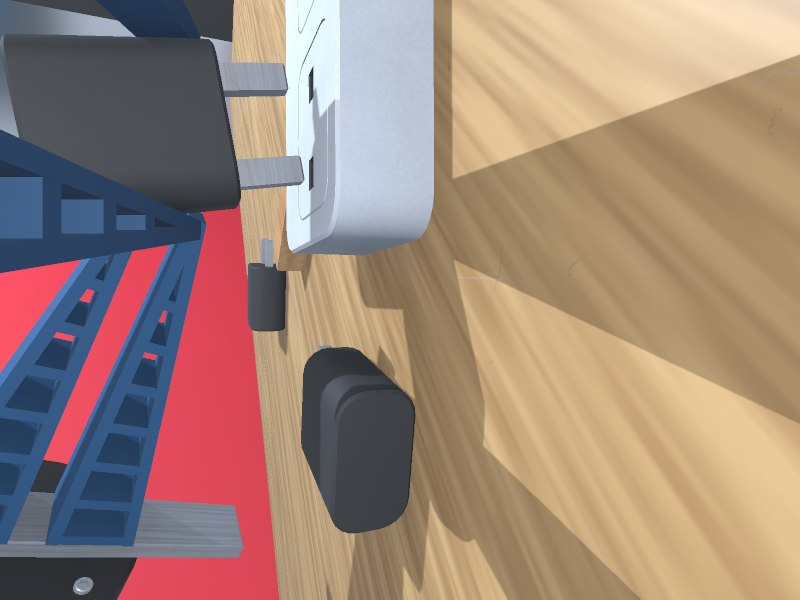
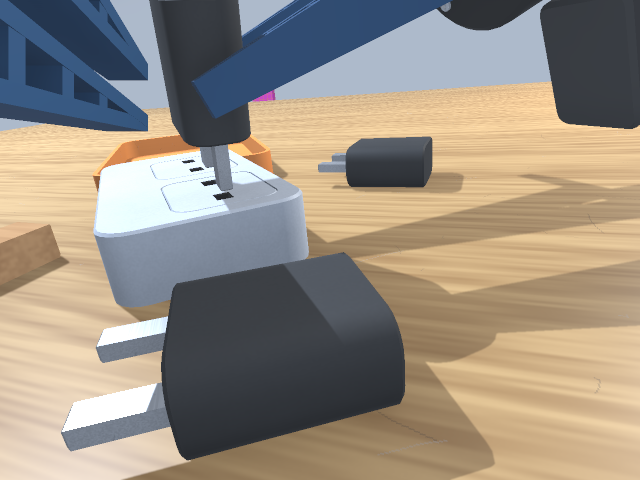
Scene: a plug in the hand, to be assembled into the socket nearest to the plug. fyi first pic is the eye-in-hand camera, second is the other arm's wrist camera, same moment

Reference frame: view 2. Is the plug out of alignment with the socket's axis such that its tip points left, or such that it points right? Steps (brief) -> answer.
Tip at (216, 175)
50 mm back along its center line: (192, 10)
If it were straight, that would be at (186, 11)
The difference has a component of 6.7 px right
At about 3.54 px/mm, that's 6.7 / 3.54 = 1.9 mm
Its back end leans asin(1.9 / 50) = 2° that way, so its tip points left
Answer: left
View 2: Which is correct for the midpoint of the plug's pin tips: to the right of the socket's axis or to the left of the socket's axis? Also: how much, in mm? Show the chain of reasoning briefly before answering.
Tip at (216, 175), socket at (216, 189)
Gap along the axis ≈ 4.6 mm
Pushed straight in, it lands at (219, 188)
Its miss has a component of 3.1 px right
Scale that way ≈ 2.95 px/mm
Offset = 3.1 / 2.95 = 1.1 mm
Answer: 1.1 mm right
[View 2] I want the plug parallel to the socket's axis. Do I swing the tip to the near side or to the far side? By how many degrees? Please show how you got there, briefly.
If it were straight, the plug would be seen about 78° from end-on
It's seen about 68° from end-on
Its back end leans 78 - 68 = 10° to the near side, so its tip points to the far side
Answer: 10 degrees to the near side
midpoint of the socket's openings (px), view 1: (311, 129)
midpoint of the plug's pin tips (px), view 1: (293, 125)
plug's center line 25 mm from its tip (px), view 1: (183, 129)
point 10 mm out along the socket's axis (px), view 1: (270, 124)
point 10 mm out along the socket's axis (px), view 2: (210, 160)
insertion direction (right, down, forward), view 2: [0.09, 0.92, 0.38]
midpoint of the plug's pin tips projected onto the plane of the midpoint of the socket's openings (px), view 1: (312, 127)
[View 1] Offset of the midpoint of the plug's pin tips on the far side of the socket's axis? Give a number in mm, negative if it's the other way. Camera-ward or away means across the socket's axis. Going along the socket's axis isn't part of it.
-1.0
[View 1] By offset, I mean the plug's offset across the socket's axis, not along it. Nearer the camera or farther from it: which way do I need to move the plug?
Farther from it.
